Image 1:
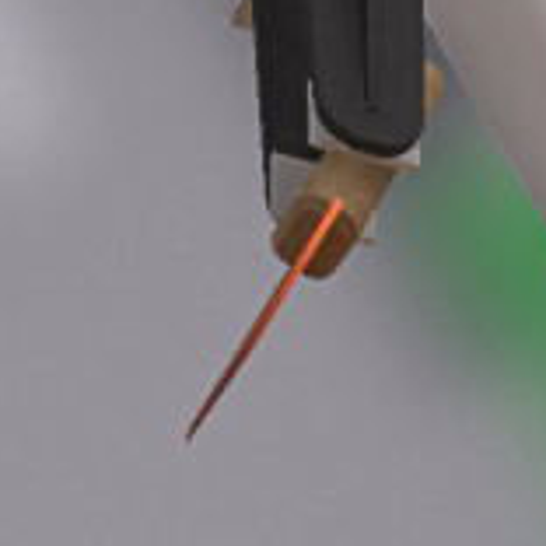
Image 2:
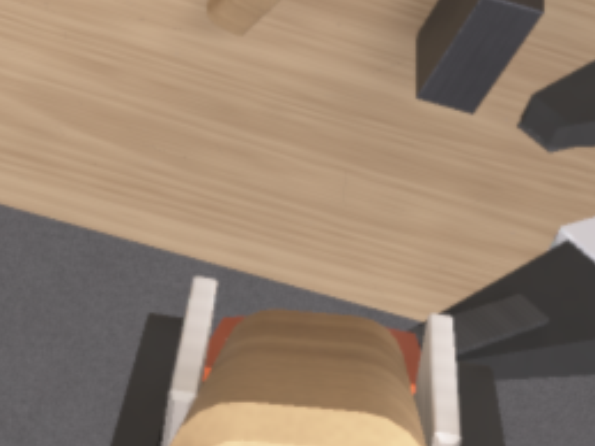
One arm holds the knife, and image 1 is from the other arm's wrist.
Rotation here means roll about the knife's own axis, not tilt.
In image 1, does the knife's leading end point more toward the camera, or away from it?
toward
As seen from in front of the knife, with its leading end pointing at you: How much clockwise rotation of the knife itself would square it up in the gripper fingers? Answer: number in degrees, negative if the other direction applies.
-4
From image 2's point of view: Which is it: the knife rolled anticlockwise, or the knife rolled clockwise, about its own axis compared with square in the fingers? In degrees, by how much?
anticlockwise, 4°
